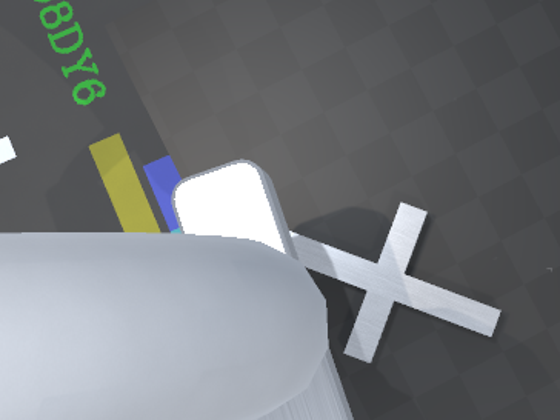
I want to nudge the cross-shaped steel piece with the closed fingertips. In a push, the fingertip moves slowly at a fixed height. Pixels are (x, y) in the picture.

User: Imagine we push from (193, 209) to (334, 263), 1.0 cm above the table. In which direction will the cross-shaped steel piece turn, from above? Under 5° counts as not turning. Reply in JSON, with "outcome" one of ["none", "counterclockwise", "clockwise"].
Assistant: {"outcome": "none"}
